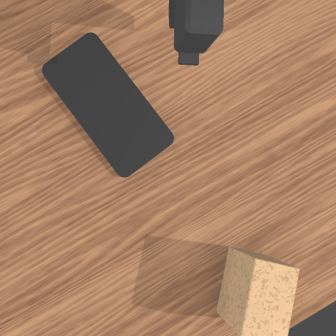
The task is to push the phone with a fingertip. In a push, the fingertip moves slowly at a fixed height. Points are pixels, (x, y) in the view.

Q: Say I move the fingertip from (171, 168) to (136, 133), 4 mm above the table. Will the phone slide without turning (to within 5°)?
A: Yes.
